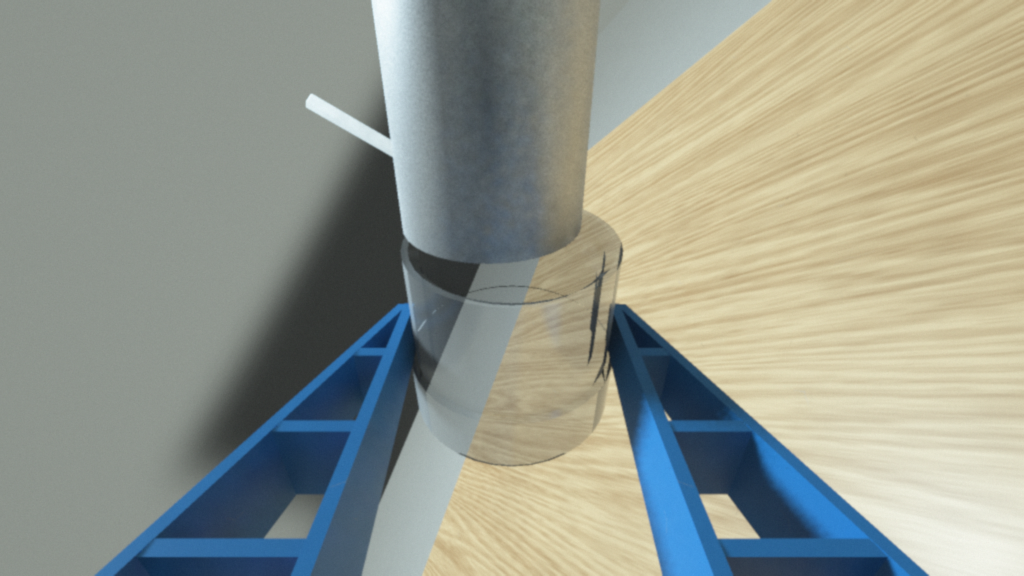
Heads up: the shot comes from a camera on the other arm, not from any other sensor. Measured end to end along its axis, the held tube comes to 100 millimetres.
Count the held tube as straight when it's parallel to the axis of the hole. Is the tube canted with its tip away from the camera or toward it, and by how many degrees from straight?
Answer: Tip toward the camera, 2.9°

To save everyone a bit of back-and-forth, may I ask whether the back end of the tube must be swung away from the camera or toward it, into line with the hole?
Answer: Toward

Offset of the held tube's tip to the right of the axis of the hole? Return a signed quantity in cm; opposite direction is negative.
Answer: -0.41

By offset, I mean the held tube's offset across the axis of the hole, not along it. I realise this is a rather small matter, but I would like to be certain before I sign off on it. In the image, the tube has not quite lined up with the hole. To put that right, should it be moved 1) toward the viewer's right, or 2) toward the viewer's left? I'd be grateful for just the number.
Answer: 1

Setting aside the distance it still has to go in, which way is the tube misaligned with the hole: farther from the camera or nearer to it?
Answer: Farther

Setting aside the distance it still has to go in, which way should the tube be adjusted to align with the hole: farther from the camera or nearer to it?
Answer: Nearer
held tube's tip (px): (492, 220)
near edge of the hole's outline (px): (514, 296)
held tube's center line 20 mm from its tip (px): (490, 125)
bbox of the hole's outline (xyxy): [417, 202, 606, 295]
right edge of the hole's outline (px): (604, 240)
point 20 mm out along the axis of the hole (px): (511, 148)
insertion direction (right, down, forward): [0.00, 0.82, 0.58]
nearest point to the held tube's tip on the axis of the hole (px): (511, 230)
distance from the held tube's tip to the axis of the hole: 0.62 cm
